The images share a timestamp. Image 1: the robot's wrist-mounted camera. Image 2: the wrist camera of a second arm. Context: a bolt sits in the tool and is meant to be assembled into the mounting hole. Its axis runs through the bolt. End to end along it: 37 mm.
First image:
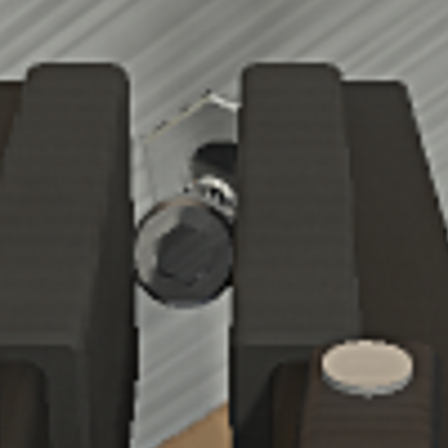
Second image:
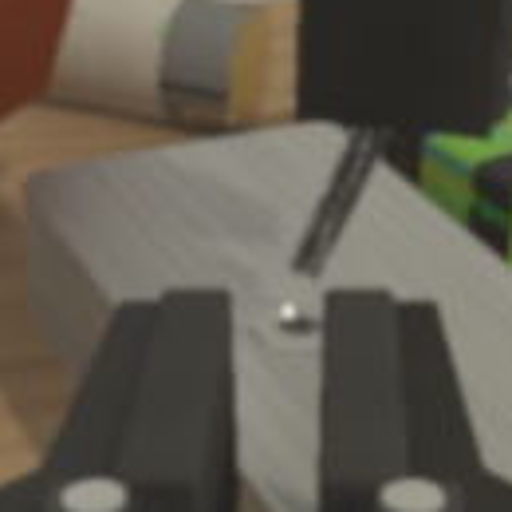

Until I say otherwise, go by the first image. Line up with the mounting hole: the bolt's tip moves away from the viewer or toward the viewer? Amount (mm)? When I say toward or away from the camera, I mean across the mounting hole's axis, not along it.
0 mm
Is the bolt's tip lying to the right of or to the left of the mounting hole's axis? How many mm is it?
1 mm left
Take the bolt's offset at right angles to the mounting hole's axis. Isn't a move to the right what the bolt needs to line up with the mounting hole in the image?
Yes
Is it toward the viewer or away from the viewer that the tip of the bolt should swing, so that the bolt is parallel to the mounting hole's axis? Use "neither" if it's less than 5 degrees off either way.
Toward
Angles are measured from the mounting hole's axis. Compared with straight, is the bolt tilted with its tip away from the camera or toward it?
It's tilted with its tip away from the camera.
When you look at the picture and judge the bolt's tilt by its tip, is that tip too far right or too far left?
The tip is too far right.
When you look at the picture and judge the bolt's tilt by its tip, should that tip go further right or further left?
The tip should go further left.
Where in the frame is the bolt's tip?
(207, 205)
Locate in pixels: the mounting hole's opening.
(220, 173)
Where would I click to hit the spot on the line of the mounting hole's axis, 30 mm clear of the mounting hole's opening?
(211, 340)
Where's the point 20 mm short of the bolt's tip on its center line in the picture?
(196, 229)
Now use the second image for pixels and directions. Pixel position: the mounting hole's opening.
(297, 320)
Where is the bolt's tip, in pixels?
(303, 271)
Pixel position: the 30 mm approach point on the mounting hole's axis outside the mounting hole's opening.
(306, 112)
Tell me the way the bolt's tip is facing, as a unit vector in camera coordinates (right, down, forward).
[-0.40, 0.72, 0.56]
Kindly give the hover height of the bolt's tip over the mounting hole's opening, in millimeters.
7
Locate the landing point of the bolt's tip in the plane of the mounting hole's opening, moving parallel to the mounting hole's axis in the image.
(301, 317)
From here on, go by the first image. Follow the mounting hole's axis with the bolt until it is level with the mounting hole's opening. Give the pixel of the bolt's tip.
(210, 170)
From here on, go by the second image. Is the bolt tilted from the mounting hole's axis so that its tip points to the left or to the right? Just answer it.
Left
